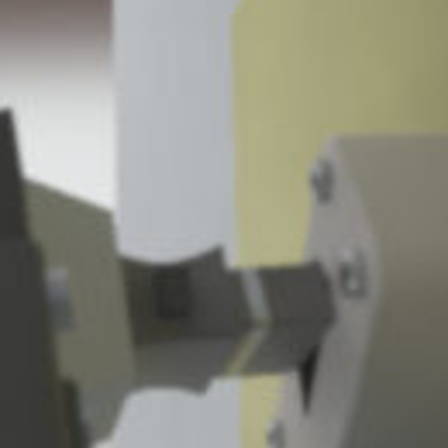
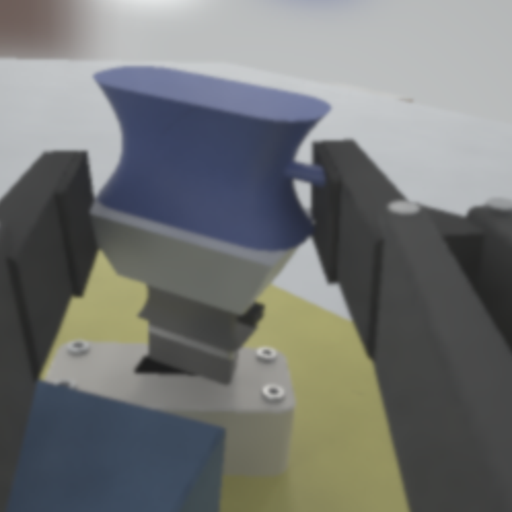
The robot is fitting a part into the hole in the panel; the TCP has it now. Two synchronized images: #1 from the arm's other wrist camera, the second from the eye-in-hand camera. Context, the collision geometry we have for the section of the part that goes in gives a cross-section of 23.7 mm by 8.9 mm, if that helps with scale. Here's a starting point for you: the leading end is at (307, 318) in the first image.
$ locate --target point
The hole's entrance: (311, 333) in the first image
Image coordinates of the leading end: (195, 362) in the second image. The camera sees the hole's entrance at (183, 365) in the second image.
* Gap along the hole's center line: 1.0 mm
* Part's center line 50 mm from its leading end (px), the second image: (205, 177)
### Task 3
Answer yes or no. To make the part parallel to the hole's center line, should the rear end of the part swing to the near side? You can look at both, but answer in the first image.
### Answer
No
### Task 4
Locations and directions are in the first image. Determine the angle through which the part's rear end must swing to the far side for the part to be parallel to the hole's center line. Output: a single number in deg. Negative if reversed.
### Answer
+4.1
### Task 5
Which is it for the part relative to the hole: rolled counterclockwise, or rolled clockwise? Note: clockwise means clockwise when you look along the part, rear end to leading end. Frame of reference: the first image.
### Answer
Clockwise
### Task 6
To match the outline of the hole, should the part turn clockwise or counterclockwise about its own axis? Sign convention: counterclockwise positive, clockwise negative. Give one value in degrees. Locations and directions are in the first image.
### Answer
+27.7
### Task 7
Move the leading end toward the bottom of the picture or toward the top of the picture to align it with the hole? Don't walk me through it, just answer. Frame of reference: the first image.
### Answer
Down
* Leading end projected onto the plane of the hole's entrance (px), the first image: (315, 318)
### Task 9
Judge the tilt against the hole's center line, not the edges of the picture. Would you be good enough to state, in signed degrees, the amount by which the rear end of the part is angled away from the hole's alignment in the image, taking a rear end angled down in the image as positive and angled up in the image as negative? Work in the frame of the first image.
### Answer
+4.4°
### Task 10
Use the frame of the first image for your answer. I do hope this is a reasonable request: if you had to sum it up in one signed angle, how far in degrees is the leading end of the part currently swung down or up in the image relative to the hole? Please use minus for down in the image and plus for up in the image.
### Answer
+4.4°
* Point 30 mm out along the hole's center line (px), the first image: (85, 332)
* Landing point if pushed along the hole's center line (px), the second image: (195, 366)
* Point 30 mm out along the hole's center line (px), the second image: (188, 255)
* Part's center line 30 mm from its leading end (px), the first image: (80, 334)
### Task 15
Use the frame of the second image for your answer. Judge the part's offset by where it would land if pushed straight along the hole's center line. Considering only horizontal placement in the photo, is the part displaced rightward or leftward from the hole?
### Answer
It's displaced rightward.
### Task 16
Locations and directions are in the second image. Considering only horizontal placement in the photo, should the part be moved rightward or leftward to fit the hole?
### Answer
It should be moved leftward.
